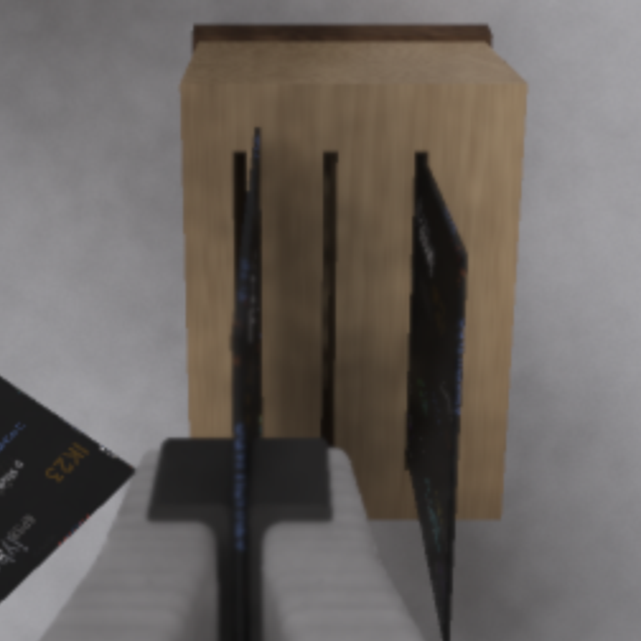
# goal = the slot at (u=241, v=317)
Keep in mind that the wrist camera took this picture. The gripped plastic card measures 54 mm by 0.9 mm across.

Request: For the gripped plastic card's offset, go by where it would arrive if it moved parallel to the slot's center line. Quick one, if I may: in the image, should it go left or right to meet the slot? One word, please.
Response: left
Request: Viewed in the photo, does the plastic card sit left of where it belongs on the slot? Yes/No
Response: No
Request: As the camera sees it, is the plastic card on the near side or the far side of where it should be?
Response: the near side
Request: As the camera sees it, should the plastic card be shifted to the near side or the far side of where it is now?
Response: the far side
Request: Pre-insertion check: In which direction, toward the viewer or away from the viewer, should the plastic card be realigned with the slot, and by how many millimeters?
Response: Away from the viewer, 6.7 mm
